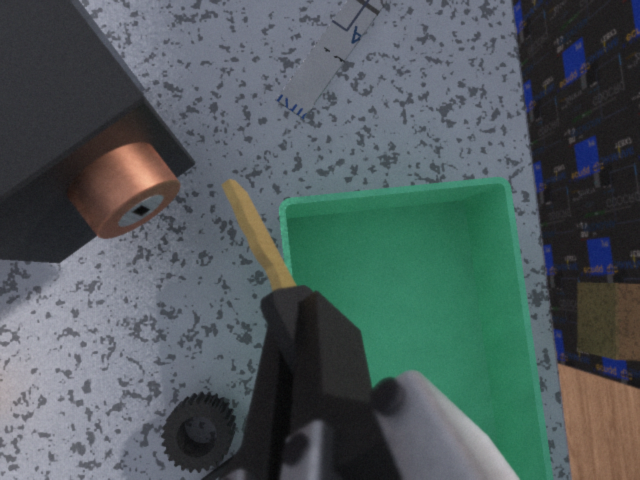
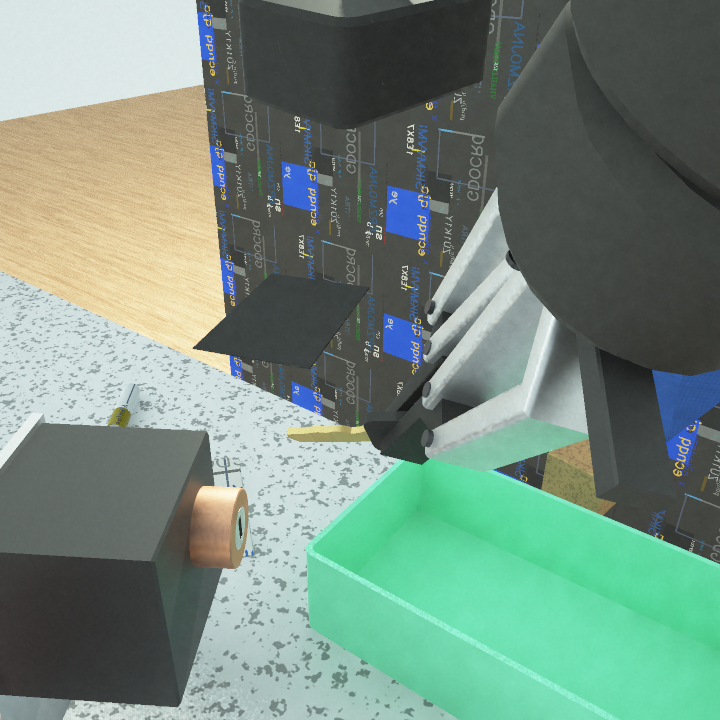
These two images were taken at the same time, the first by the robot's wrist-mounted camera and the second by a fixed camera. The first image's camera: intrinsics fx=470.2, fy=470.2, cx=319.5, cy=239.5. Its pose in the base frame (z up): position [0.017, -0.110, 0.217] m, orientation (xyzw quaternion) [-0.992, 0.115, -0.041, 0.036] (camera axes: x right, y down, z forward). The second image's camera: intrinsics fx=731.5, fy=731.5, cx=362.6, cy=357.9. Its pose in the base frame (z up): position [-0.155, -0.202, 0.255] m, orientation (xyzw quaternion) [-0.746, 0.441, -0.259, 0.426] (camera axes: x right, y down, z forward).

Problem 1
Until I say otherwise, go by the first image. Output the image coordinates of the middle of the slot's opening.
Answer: (141, 210)

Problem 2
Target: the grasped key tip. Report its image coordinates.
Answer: (228, 182)

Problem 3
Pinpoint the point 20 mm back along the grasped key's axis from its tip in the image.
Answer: (267, 257)

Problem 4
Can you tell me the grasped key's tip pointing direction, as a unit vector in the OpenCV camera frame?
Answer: [-0.47, -0.85, 0.23]

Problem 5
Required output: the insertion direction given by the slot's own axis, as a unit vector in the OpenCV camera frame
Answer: [-0.61, -0.79, 0.02]

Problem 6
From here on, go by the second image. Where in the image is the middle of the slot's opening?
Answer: (240, 528)

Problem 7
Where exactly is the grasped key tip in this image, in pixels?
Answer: (288, 433)

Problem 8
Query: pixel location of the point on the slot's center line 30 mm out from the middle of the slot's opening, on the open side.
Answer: (331, 533)

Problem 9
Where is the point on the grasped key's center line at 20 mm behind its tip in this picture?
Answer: (344, 432)

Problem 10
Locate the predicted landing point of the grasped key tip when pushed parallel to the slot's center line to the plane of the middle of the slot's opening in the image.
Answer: (249, 431)

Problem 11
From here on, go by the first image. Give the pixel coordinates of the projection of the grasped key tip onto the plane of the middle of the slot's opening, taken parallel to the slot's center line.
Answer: (193, 137)

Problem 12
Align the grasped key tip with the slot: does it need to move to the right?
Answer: No

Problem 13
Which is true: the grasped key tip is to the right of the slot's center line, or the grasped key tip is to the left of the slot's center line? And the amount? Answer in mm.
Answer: 21.1 mm right

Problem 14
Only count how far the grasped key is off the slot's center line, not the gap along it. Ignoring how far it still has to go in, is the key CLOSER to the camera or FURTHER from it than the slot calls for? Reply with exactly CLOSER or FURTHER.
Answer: CLOSER

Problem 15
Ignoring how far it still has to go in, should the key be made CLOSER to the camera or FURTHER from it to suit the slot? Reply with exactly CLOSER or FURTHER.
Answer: FURTHER

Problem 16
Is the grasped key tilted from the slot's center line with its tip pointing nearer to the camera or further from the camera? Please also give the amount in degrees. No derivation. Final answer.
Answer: 10° further

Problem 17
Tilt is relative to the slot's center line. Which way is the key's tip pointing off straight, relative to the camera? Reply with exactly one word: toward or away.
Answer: away

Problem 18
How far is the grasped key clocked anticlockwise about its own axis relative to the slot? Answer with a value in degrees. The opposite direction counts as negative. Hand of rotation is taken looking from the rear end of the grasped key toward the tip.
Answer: 25

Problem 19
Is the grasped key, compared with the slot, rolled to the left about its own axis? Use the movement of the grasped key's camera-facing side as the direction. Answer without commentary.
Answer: Yes
